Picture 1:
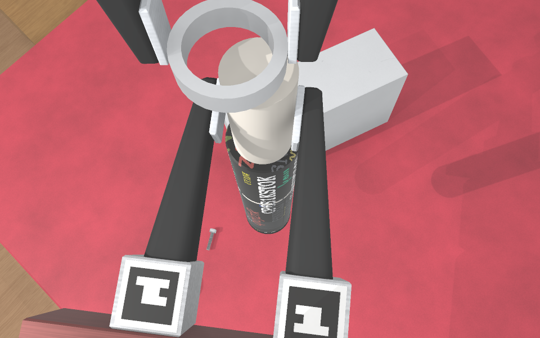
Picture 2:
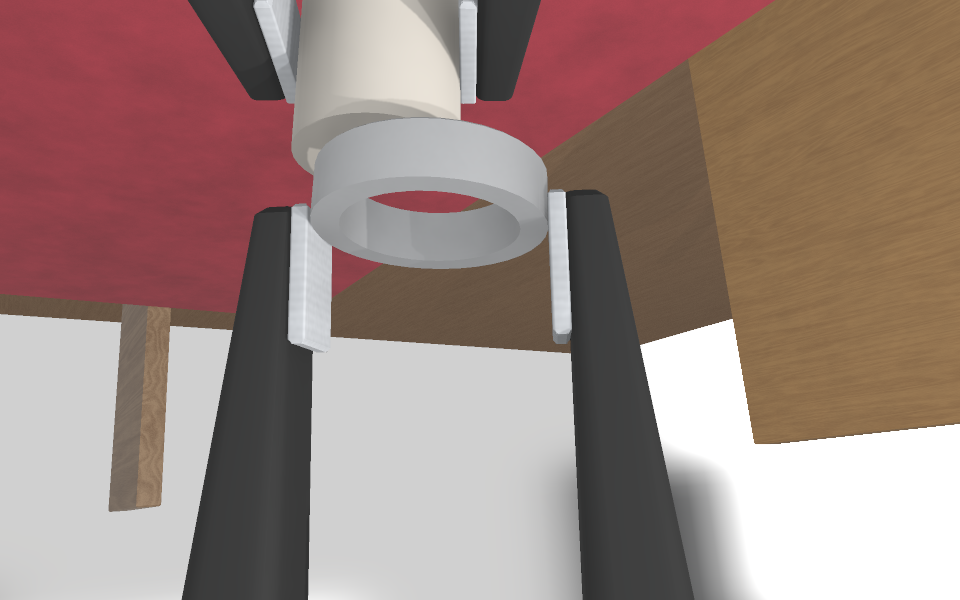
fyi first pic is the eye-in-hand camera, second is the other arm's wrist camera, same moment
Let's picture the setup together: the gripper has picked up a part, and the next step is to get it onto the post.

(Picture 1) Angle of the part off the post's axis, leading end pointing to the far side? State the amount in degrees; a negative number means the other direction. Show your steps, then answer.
Leading end at (230, 62)
10 mm back along its center line: (226, 36)
If it were straight, that would be at (225, 35)
The difference has a component of 0.6 px to the near side
At about 3.74 px/mm, that's 0.6 / 3.74 = 0.2 mm
Its rear end leans asin(0.2 / 10) = 1° that way, so its leading end points to the far side
=> 1

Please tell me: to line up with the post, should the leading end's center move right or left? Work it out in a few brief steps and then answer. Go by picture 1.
Leading end at (230, 62), post at (258, 70)
Gap along the axis ≈ 2.9 mm
Pushed straight on, it lands at (231, 69)
Its miss has a component of 26.7 px left
Scale that way ≈ 4.0 px/mm
Offset = 26.7 / 4.0 = 6.7 mm
=> Right

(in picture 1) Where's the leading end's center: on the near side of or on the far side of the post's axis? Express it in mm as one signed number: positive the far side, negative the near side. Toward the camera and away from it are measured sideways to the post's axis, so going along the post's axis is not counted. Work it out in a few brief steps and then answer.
Picture 1: leading end at (230, 62), post at (258, 70)
Picture 2: leading end at (432, 177), post at (377, 157)
Let g be the gap along the axis, d the offset away from picture 1's camera, and s the offset to the right in picture 1
s ≈ -6.7 mm
In picture 1 it looks 2.3 mm out along the axis: 0.56 g + 0.83 d + 0.05 s = 2.3
In picture 2 it looks 1.9 mm out along the axis: 0.89 g + 0.43 d + 0.17 s = 1.9
Solving: g = 2.8 mm, d = 1.3 mm
=> 1.3

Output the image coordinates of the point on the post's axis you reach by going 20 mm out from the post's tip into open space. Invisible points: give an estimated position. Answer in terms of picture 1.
(254, 13)

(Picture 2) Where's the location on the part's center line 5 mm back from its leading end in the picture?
(430, 215)

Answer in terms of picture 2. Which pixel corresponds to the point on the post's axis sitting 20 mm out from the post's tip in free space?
(371, 316)

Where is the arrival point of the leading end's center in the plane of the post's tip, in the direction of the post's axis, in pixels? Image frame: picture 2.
(432, 155)

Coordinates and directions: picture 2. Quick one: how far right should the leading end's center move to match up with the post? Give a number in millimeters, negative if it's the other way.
-6.7

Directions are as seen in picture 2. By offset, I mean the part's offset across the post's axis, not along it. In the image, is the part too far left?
No

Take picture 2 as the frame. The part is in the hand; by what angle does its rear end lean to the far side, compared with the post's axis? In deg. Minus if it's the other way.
-1

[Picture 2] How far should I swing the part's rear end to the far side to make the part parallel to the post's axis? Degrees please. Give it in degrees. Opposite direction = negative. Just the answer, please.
1

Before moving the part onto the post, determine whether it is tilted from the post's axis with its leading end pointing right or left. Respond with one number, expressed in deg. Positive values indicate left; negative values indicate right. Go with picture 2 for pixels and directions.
-1
